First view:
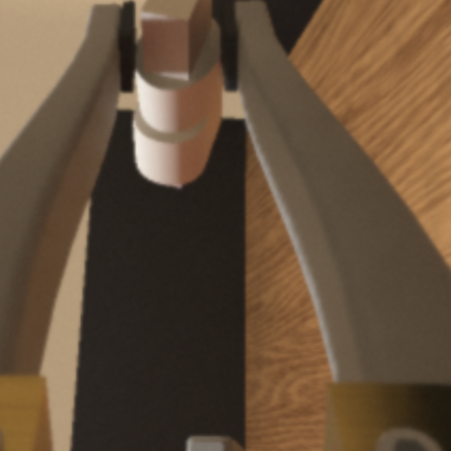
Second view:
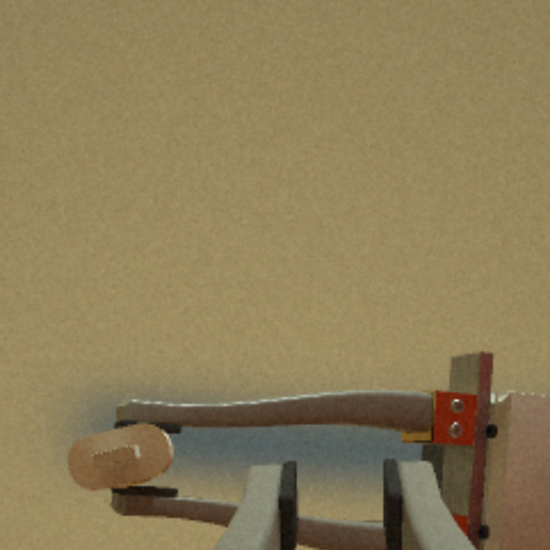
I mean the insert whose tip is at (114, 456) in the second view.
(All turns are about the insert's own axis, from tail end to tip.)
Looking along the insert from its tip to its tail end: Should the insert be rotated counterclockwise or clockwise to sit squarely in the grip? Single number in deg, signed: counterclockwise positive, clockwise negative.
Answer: -17
